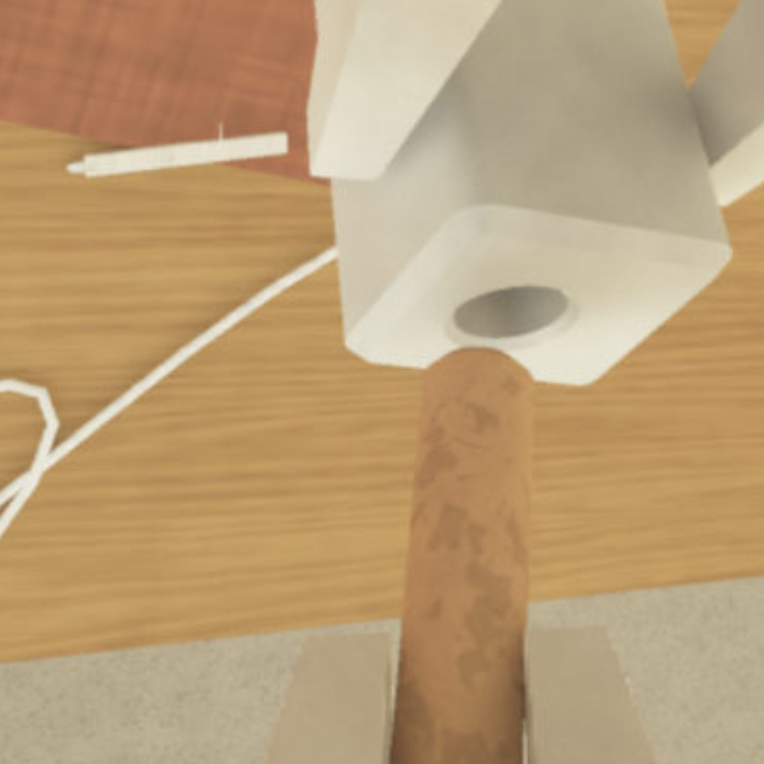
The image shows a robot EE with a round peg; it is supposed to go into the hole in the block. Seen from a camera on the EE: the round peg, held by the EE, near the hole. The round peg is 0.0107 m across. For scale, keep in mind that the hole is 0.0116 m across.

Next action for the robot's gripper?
Swing the round peg's tail end 10° to the right and 6° further from the camera, pivoting on its tip. Move the round peg 0.4 cm to the right and 0.1 cm further from the camera. Then push it straight in.

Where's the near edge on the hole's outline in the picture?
(508, 292)

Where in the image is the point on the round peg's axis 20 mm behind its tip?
(467, 566)

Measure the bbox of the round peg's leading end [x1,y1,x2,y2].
[441, 346, 517, 385]

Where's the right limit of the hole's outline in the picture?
(570, 311)

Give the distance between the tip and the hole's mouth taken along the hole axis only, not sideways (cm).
0.5

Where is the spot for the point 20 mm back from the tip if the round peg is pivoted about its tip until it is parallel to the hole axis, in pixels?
(509, 571)

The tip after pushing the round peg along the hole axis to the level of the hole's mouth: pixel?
(472, 320)
